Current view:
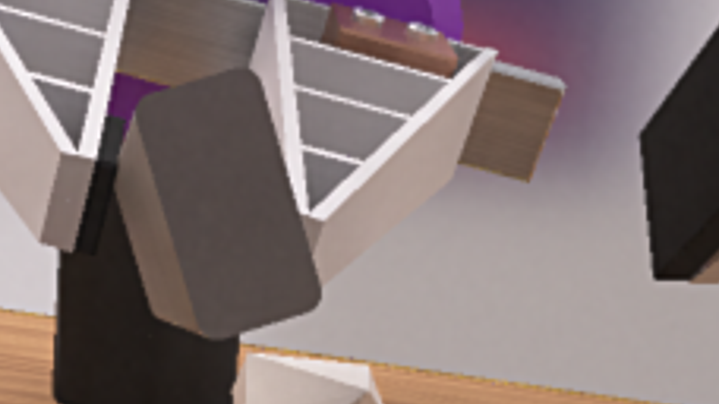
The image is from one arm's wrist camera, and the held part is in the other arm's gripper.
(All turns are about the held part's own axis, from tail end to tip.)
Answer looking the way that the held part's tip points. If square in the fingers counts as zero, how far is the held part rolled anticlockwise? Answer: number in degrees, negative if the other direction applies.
-31.2
